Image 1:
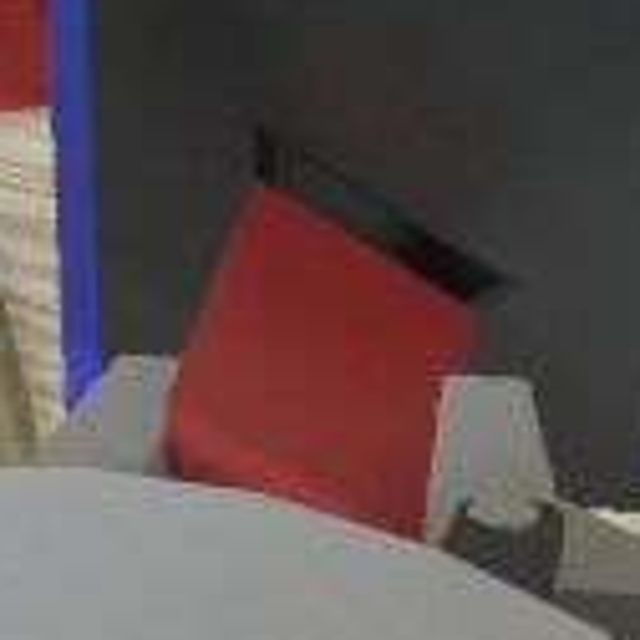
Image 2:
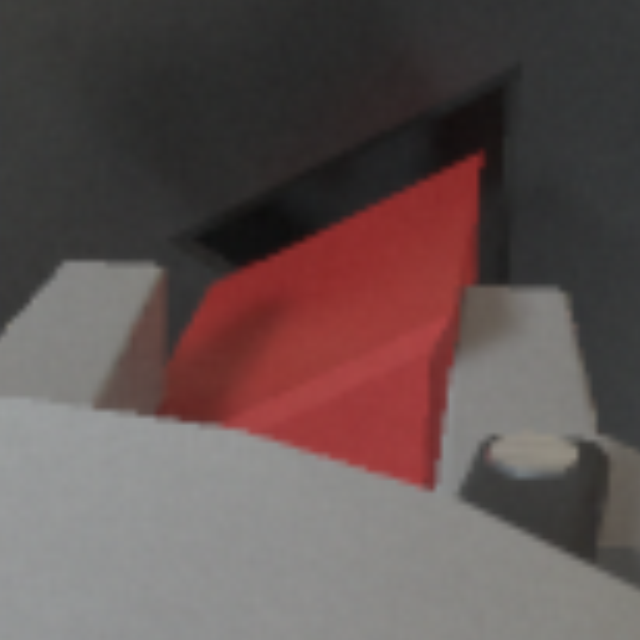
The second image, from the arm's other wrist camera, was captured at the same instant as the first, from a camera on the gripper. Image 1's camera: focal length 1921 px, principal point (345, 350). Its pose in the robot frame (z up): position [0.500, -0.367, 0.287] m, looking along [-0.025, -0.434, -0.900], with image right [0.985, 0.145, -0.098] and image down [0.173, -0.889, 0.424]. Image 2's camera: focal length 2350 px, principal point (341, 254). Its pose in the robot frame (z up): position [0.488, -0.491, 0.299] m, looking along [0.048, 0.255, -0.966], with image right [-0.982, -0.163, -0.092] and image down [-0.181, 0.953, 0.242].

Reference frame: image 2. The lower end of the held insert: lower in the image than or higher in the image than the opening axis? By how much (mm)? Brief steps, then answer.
Tip at (386, 292), opening at (394, 254)
Gap along the axis ≈ 7.6 mm
Pushed straight in, it lands at (393, 268)
Its miss has a component of 14.7 px toward the bottom of the picture
Scale that way ≈ 11.82 px/mm
Offset = 14.7 / 11.82 = 1.2 mm
=> 1.2 mm lower
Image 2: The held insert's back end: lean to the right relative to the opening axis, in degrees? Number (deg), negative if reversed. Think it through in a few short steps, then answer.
Tip at (386, 292)
30 mm back along its center line: (353, 409)
If it were straight, that would be at (353, 408)
The difference has a component of 0.3 px to the right
At about 14.97 px/mm, that's 0.3 / 14.97 = 0.0 mm
Its back end leans asin(0.0 / 30) = 0° that way
=> 0
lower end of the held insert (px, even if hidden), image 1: (328, 295)
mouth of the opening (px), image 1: (336, 276)
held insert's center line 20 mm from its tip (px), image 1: (303, 388)
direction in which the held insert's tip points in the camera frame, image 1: [0.10, -0.42, 0.90]
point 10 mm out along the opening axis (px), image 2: (385, 285)
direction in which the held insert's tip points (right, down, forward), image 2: [0.09, -0.24, 0.97]
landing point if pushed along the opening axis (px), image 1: (336, 265)
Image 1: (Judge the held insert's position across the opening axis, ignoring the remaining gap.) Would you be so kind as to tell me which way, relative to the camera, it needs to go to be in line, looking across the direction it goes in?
Away from the camera
